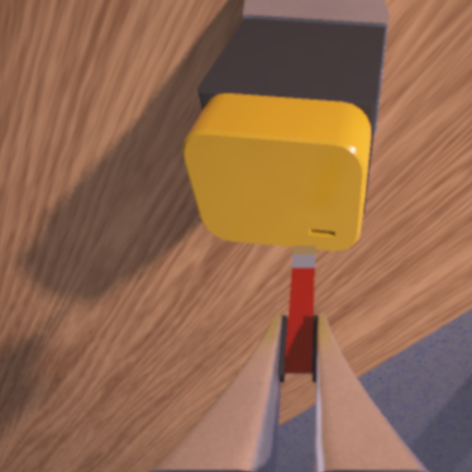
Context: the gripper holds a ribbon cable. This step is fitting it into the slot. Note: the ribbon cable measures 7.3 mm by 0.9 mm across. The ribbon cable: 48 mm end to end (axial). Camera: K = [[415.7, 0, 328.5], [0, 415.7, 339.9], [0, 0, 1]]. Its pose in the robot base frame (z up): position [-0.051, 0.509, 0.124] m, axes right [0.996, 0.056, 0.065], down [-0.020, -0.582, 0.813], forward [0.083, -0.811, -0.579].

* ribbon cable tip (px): [304, 246]
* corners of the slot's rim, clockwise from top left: [310, 229], [334, 232], [334, 236], [310, 234]
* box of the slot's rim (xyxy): [310, 229, 334, 236]
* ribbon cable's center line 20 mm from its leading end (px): [302, 292]
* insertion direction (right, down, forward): [0.13, -0.81, 0.58]
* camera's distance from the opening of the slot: 14.3 cm
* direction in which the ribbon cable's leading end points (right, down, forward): [0.00, -0.82, 0.58]
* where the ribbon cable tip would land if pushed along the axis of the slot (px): [307, 234]
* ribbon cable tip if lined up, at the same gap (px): [319, 245]

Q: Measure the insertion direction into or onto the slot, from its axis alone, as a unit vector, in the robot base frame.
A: [0.19, 0.01, -0.98]

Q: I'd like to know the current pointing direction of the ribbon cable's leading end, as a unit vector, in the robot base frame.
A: [0.06, 0.01, -1.00]

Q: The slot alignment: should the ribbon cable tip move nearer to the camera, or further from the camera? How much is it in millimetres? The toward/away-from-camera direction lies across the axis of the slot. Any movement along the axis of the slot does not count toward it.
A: 2 mm nearer

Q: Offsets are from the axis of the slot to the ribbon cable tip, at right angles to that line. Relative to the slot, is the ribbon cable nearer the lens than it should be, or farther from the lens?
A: Farther

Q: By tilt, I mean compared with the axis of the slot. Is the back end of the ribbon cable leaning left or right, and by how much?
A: Right, 7°

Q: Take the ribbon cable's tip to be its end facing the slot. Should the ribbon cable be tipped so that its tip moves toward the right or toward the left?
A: Its tip should move toward the right.

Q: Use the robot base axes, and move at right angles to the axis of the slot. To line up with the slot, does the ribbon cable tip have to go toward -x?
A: no

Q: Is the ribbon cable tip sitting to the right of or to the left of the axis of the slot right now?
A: left

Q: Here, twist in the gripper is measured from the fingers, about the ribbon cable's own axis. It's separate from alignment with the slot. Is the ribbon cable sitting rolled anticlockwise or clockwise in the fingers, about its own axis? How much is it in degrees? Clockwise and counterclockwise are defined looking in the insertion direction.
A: 0°
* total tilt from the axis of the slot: 7°
